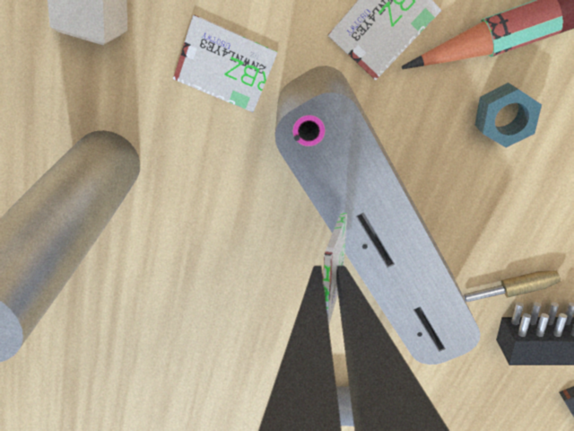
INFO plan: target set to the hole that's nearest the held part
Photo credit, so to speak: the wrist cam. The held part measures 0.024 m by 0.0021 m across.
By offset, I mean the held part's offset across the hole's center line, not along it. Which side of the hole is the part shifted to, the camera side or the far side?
The camera side, 6.0 mm.

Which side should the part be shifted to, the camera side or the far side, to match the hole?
The far side, 6.0 mm.

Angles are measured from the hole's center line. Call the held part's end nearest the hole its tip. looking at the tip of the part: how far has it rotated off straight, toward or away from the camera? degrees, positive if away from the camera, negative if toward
+10°

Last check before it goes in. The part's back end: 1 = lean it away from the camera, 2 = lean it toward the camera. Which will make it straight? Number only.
1

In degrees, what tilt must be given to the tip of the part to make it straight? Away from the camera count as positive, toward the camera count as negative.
-10°

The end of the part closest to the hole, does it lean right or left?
It leans right.

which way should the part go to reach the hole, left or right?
right

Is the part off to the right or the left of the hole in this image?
The left

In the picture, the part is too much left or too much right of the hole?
Too much left

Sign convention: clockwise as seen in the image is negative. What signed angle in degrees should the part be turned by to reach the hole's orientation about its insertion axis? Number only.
31

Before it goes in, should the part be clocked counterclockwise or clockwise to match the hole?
counterclockwise
